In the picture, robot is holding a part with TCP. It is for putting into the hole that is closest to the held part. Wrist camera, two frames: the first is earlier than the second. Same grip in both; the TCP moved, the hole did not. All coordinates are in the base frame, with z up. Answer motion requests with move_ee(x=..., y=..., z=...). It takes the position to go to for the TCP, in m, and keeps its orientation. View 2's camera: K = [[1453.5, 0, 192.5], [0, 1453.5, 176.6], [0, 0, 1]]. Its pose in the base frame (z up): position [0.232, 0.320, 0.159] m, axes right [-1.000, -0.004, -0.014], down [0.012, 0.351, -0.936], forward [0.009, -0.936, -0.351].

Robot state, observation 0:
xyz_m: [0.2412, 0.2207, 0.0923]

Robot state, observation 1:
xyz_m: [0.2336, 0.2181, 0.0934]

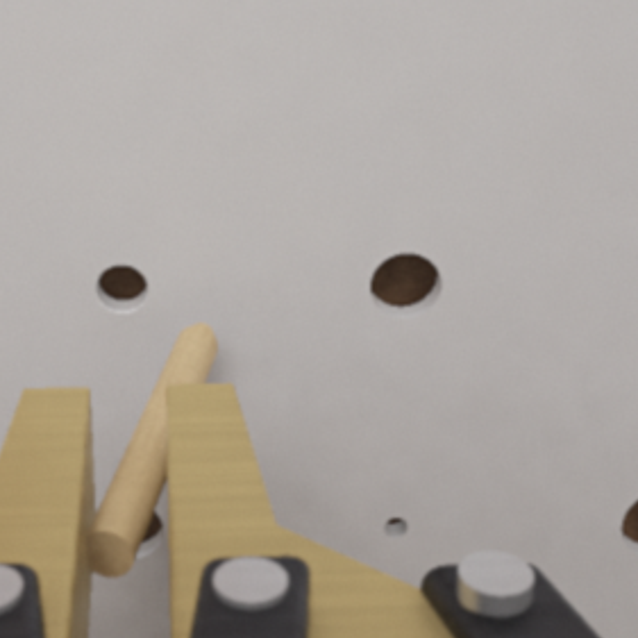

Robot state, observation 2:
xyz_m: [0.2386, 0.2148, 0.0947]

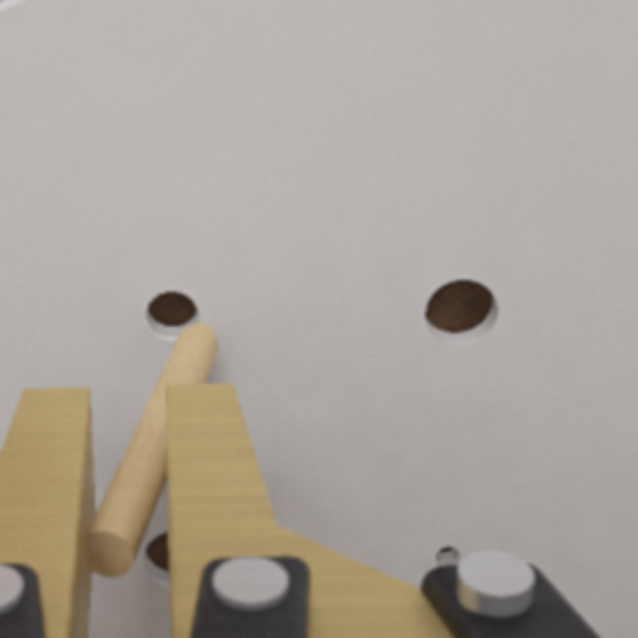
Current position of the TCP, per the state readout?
[0.2386, 0.2148, 0.0947]
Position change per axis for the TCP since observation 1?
[0.0050, -0.0033, 0.0013]
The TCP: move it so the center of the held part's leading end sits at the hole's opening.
move_ee(x=0.2415, y=0.2144, z=0.0965)
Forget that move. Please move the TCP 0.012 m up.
move_ee(x=0.2386, y=0.2148, z=0.1067)
